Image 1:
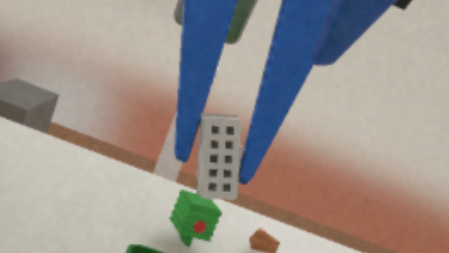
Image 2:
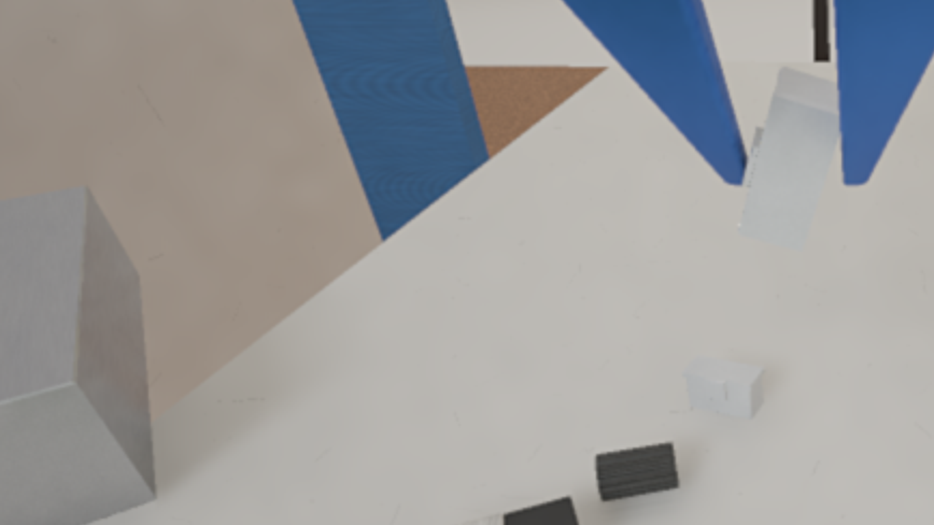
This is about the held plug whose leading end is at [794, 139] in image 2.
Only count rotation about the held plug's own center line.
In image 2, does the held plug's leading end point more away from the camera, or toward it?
Away
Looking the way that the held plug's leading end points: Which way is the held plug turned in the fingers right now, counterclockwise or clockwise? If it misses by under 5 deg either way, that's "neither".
Clockwise
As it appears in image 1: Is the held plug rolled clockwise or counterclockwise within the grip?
Counterclockwise
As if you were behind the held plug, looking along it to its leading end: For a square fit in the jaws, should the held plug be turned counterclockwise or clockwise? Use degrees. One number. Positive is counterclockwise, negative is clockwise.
18
